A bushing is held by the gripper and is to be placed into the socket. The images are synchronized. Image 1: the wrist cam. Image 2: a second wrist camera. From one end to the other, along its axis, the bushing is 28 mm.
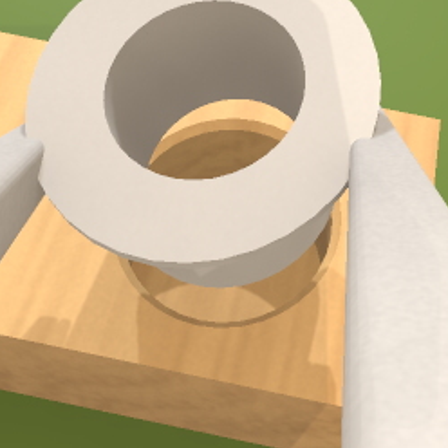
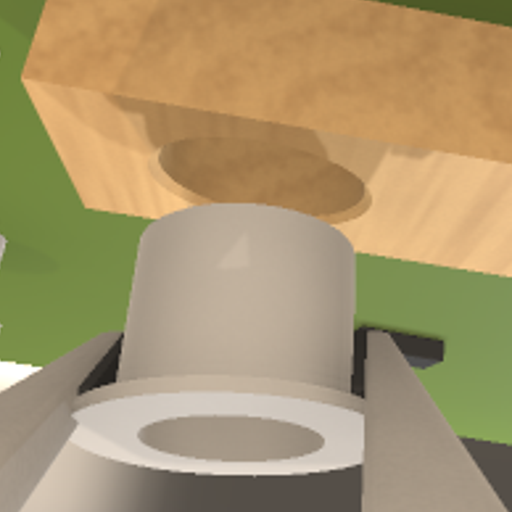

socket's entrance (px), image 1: (229, 213)
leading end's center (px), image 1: (230, 174)
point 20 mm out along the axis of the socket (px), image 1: (232, 143)
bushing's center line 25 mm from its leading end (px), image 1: (208, 95)
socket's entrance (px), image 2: (261, 186)
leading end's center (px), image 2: (248, 255)
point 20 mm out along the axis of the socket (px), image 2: (238, 308)
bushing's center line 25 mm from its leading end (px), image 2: (234, 416)
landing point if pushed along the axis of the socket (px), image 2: (261, 186)
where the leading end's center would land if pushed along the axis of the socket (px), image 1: (228, 213)
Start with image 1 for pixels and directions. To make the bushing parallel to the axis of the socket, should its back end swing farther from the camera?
yes
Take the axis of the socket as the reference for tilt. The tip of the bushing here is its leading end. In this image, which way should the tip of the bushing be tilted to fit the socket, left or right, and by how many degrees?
Left, 7 degrees
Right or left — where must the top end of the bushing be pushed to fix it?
It must be pushed to the right.
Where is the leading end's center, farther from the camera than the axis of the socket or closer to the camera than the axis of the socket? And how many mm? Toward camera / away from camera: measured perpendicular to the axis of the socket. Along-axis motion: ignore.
closer, 0.1 mm
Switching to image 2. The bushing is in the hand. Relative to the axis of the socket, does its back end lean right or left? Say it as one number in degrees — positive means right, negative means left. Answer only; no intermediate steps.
5
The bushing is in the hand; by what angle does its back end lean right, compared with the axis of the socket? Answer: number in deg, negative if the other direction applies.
5
